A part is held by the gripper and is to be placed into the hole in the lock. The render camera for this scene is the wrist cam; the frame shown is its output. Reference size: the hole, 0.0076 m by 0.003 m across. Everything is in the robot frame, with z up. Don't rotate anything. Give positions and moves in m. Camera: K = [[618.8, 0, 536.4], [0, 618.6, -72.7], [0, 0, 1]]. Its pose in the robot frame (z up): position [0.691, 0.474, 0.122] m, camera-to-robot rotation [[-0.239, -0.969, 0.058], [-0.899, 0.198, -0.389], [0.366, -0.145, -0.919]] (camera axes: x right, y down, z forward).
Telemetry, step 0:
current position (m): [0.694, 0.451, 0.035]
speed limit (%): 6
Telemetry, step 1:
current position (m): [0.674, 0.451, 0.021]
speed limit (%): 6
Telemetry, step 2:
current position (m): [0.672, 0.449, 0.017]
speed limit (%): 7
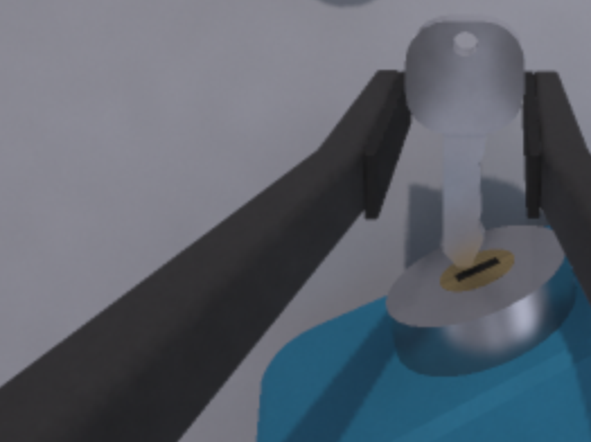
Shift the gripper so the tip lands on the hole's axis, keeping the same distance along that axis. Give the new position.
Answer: [0.672, 0.447, 0.018]

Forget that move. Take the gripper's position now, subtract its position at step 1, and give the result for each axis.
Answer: [-0.002, -0.002, -0.004]

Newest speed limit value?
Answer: 7%
